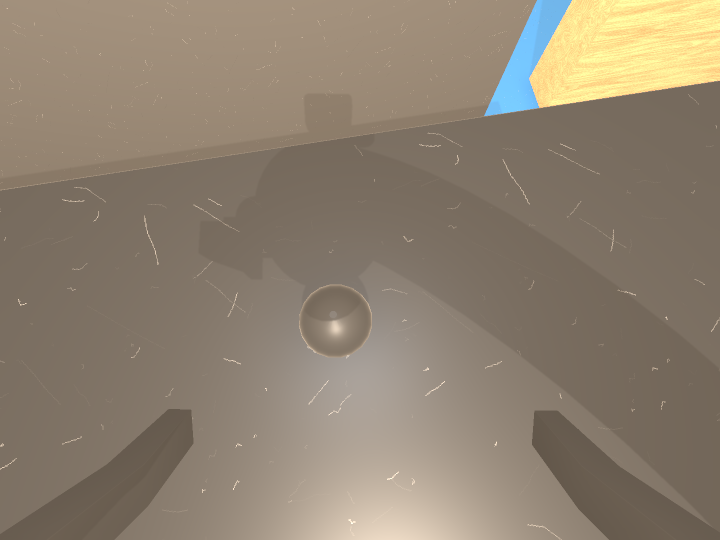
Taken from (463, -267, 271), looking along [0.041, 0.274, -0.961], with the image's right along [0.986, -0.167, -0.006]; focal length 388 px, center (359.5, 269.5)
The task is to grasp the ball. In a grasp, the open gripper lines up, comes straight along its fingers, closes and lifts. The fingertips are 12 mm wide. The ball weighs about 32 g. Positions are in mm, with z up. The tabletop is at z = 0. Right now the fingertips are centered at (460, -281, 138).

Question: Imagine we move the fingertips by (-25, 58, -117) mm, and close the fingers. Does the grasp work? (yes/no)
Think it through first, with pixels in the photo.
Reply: Open fingertips: (224, 318) and (392, 318)
Their height above the table: 21 mm
Way in: clear.
The fingers overlap it by 26 mm from their tips.
Width at the pads: 46 mm
Once gripped, the pads press on it head-on.
Weight: about 32 g
Center of mass: (335, 320)
The pads can hold that.
Answer: yes
